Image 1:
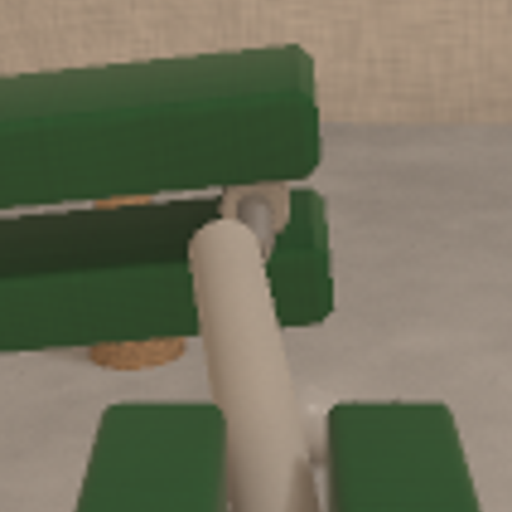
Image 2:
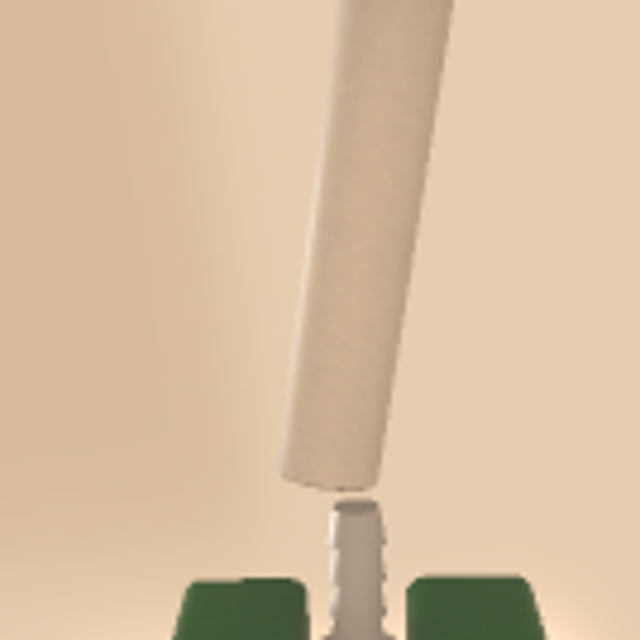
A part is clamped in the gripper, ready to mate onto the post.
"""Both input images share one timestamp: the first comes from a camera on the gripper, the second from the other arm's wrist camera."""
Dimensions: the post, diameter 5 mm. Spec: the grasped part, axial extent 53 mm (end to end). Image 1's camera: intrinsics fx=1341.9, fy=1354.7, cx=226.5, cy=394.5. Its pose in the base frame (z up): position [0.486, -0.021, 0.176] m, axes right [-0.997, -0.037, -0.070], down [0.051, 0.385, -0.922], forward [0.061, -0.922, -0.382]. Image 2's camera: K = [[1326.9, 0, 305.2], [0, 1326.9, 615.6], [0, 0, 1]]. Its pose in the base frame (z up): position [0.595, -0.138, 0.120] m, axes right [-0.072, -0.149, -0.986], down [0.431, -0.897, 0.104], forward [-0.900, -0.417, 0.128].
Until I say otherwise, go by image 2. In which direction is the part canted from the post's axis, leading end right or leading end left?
Left

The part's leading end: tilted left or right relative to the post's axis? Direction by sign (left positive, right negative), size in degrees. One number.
9

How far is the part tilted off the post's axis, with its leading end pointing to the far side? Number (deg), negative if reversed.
-7

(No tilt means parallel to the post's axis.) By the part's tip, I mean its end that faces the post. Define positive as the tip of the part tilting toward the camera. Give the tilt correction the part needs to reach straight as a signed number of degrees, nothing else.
-7

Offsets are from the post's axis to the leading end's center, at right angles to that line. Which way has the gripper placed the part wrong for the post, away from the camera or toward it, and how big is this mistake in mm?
Toward the camera, 3 mm.

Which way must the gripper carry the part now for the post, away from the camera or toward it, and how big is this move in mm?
Away from the camera, 3 mm.

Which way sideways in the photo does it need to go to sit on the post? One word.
right
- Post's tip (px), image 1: (253, 252)
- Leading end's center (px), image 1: (223, 249)
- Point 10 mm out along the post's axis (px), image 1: (252, 288)
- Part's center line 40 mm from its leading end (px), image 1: (268, 475)
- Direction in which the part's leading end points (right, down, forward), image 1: [-0.11, -0.61, 0.78]
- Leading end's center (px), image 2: (325, 478)
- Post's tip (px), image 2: (356, 506)
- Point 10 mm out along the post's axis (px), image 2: (354, 388)
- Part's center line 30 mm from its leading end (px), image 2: (384, 74)
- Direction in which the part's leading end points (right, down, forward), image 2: [-0.14, 0.94, 0.32]
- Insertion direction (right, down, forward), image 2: [0.03, 0.90, 0.43]
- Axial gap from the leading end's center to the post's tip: 4 mm
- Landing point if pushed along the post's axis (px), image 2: (326, 521)
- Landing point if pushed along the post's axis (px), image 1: (224, 237)

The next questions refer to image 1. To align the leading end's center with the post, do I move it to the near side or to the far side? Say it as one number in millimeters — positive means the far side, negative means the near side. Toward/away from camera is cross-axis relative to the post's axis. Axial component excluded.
2

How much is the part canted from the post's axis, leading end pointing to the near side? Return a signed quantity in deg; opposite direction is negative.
8
